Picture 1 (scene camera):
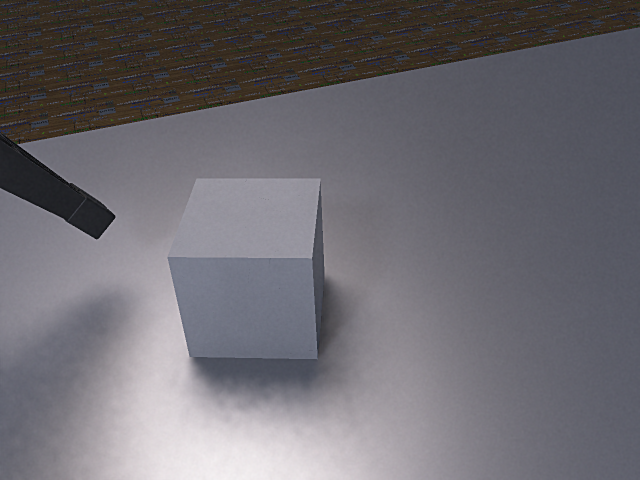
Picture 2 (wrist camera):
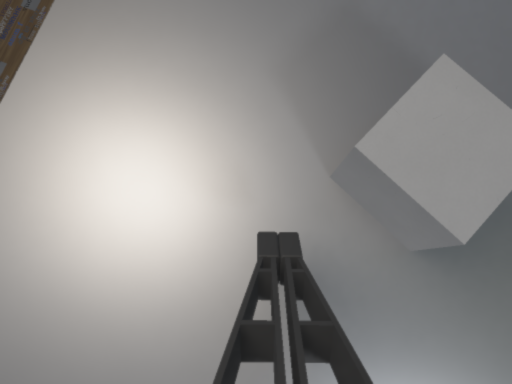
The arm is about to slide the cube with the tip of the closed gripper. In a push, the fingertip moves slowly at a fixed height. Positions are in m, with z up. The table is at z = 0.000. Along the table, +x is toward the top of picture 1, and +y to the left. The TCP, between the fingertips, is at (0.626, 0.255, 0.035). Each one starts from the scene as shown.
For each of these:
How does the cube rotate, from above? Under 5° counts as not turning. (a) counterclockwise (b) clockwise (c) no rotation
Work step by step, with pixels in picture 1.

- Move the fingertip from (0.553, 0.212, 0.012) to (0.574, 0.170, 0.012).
Center of mass: (255, 266)
Path: (174, 375) to (285, 333)
Looking along the push, its line passes 0.028 m right of the center of mass.
Pushing on the right turns it counterclockwise.
Answer: a

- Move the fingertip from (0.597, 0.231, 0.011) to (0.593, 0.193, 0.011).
Center of mass: (255, 266)
Path: (150, 301) to (233, 305)
Looking along the push, its line passes 0.007 m right of the center of mass.
Pushing on the right turns it counterclockwise.
Answer: a
